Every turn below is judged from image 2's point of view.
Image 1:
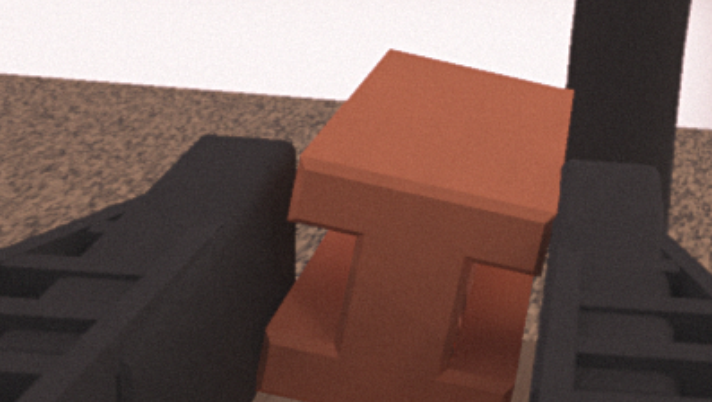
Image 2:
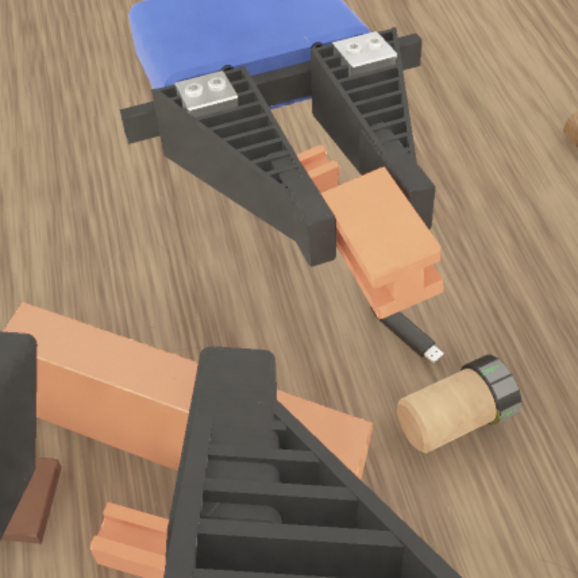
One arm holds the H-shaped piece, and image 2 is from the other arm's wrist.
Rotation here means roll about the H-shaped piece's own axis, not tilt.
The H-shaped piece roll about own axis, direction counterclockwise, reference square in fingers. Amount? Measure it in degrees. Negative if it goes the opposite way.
9
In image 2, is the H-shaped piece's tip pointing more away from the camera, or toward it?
toward
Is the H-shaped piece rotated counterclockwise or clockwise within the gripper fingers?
counterclockwise
